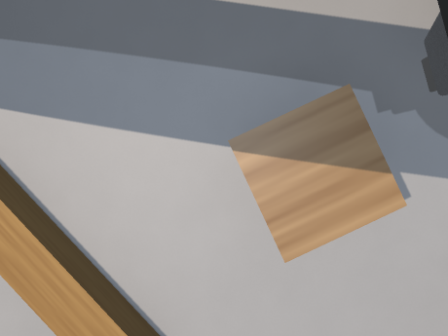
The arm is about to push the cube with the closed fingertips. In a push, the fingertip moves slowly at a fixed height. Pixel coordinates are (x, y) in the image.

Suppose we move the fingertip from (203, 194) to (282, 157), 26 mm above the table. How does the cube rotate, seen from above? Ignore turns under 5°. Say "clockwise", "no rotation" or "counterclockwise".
clockwise

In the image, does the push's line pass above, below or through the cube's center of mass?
Above it

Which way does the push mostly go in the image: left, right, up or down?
right
